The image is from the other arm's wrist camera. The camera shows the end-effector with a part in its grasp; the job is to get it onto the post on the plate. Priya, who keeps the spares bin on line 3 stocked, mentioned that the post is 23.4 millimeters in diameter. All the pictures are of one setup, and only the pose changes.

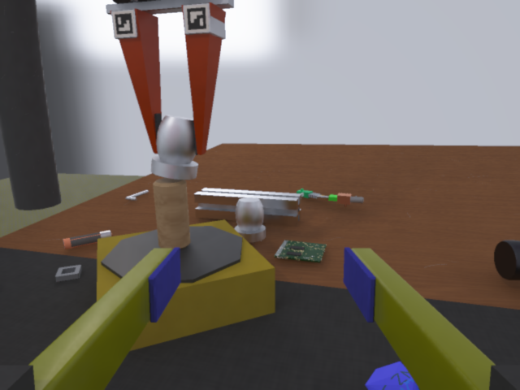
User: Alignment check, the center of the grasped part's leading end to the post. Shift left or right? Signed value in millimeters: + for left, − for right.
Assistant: 3.3
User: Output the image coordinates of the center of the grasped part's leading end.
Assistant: [173, 174]
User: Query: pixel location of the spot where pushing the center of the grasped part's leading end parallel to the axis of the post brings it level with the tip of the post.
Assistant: [174, 178]

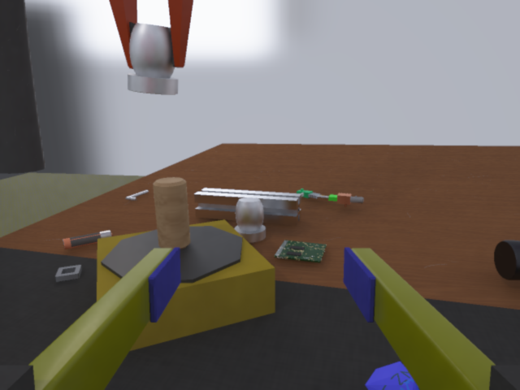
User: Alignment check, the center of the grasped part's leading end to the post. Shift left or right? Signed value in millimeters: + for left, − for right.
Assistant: -5.8
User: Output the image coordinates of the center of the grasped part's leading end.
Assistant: [153, 91]
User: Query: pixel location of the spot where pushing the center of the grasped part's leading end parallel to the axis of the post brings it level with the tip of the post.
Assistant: [161, 180]

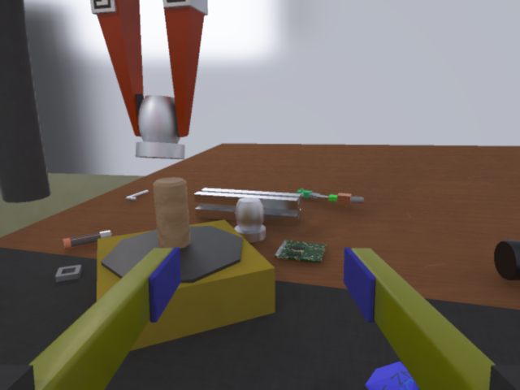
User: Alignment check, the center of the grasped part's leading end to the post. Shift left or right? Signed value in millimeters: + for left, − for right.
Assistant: -4.9
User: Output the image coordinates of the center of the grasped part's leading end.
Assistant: [160, 158]
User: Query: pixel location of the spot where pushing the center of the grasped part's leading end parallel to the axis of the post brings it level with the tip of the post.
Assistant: [162, 182]

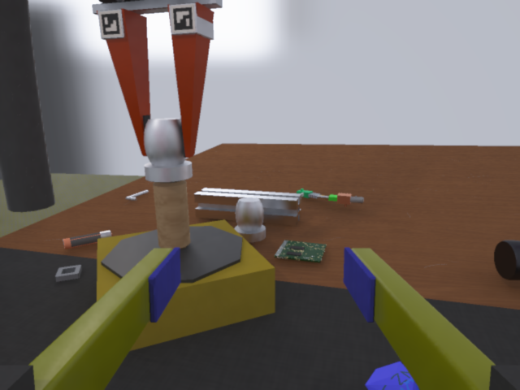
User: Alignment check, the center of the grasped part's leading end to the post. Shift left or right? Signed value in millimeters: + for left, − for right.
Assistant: 0.0
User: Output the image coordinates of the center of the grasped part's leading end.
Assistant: [169, 177]
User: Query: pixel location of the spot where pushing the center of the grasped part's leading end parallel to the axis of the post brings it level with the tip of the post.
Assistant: [169, 180]

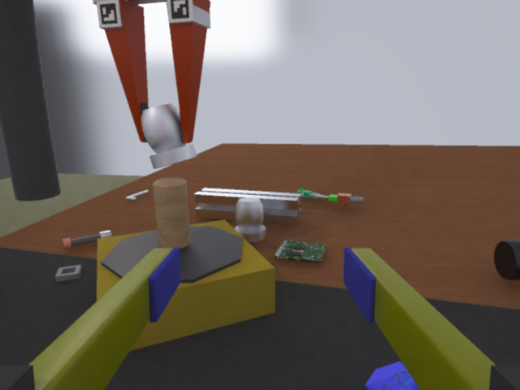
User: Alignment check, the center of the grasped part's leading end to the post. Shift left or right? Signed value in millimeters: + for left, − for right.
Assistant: 5.2
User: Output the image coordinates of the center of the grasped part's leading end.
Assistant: [175, 162]
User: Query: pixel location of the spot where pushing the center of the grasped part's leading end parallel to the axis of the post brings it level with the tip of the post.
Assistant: [176, 177]

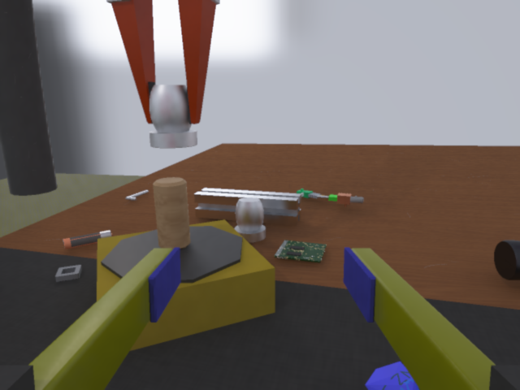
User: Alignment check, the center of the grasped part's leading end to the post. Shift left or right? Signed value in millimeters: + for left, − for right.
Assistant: 5.2
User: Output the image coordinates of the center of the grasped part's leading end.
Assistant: [174, 145]
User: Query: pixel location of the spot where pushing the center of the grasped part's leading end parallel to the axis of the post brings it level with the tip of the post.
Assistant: [176, 178]

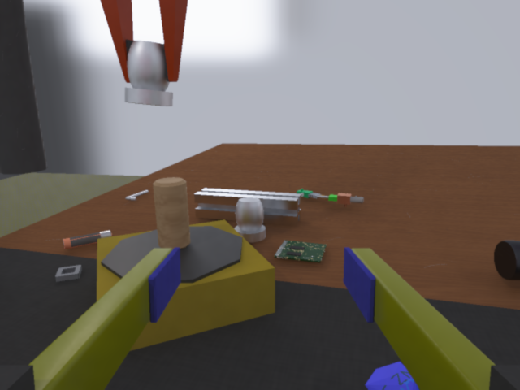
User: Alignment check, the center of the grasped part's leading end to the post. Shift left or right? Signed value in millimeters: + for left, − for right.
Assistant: -9.6
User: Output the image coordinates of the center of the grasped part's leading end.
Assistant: [148, 104]
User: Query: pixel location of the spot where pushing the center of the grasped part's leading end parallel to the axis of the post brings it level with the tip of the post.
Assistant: [155, 176]

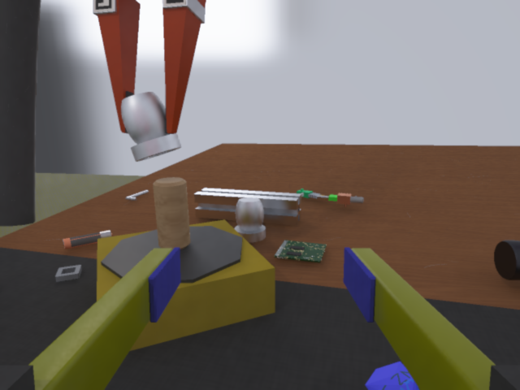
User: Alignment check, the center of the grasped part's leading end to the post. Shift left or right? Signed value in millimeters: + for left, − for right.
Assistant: -5.6
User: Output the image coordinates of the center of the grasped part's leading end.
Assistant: [159, 154]
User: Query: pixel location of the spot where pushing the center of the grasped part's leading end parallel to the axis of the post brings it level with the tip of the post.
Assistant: [161, 181]
